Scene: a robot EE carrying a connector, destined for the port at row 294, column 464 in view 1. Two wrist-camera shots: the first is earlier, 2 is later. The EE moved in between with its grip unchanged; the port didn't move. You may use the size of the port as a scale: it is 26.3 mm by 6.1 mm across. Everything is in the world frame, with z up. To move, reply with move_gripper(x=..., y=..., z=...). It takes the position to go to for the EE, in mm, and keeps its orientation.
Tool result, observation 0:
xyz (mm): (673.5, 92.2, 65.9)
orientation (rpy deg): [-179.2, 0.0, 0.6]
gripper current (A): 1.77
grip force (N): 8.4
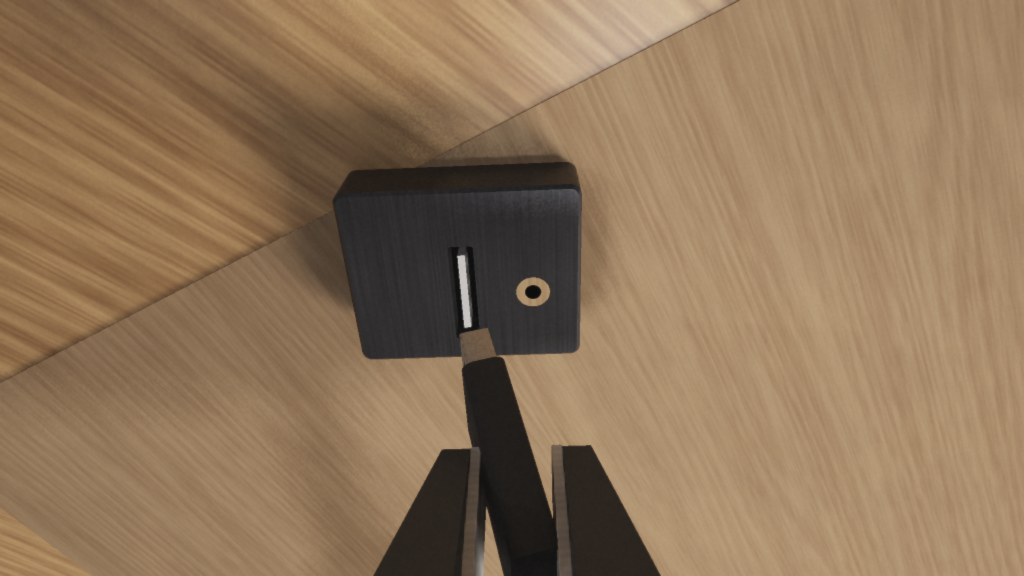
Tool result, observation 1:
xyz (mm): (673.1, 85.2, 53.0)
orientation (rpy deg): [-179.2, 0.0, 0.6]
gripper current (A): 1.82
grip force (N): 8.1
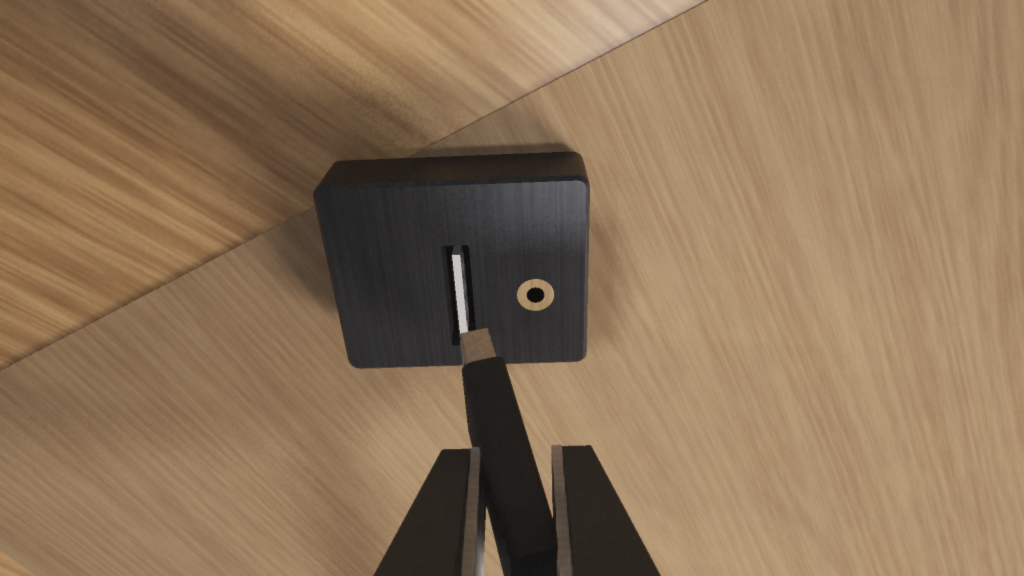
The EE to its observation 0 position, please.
move_gripper(x=673.5, y=92.2, z=65.9)
